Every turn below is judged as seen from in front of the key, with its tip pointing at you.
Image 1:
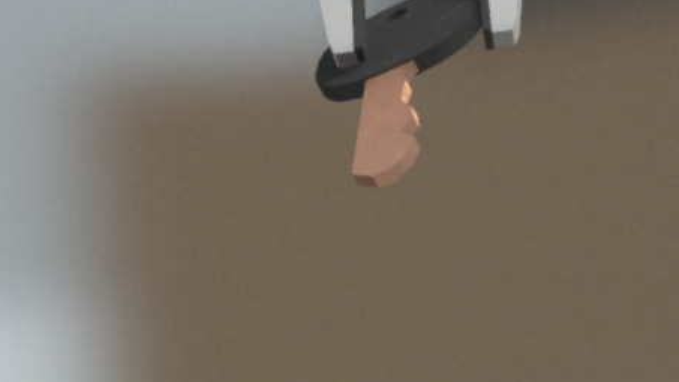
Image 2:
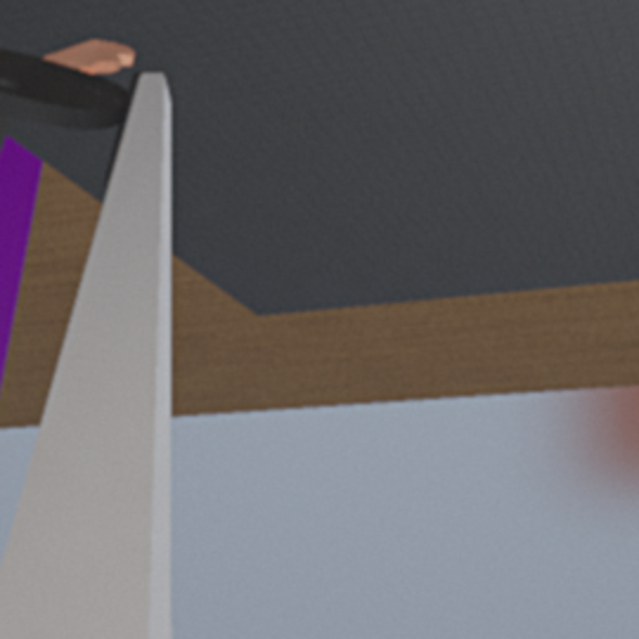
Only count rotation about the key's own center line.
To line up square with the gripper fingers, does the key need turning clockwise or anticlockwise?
Clockwise
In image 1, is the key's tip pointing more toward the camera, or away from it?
Toward
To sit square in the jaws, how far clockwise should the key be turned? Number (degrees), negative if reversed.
17
